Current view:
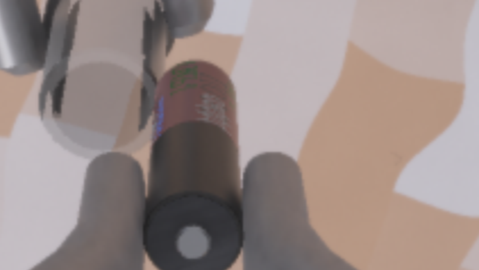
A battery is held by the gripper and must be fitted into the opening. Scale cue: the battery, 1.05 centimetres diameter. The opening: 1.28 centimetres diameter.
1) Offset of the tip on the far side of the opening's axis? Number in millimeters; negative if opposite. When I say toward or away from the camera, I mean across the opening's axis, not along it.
-2
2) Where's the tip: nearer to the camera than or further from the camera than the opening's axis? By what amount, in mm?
2 mm nearer
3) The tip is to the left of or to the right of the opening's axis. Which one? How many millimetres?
12 mm right
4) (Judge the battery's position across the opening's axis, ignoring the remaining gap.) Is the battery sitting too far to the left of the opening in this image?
No
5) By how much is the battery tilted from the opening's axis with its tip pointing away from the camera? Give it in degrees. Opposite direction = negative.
7
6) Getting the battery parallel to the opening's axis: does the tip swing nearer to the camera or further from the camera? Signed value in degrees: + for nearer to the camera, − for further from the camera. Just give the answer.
7
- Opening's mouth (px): (101, 106)
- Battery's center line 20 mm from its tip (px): (194, 154)
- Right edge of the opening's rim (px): (150, 109)
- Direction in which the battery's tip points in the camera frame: [0.01, -0.40, 0.92]
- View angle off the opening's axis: 27°
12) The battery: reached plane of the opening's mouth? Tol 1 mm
Yes
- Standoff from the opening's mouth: 1 mm
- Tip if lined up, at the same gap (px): (100, 109)
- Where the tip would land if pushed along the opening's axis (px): (195, 95)
